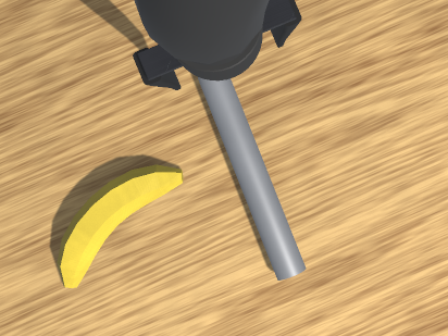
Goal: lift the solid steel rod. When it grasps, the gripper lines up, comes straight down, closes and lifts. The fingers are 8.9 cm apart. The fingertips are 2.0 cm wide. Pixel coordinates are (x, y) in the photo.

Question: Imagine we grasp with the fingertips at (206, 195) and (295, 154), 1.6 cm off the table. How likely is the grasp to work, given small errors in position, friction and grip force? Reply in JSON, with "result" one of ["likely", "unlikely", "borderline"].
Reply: {"result": "borderline"}
